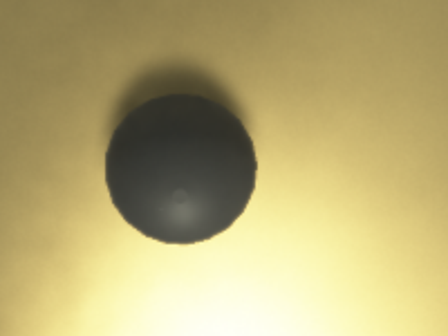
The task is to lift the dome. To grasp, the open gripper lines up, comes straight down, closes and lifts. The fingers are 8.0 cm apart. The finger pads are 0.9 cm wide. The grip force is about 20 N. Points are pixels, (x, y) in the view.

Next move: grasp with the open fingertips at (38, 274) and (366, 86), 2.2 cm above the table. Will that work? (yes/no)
no
